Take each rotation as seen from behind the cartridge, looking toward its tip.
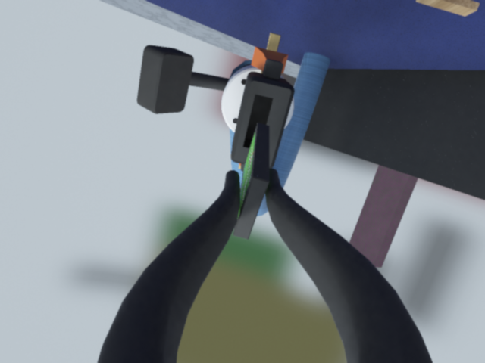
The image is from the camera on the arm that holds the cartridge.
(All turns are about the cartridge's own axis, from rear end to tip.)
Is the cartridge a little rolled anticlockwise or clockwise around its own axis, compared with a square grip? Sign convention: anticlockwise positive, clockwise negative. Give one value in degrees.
-18
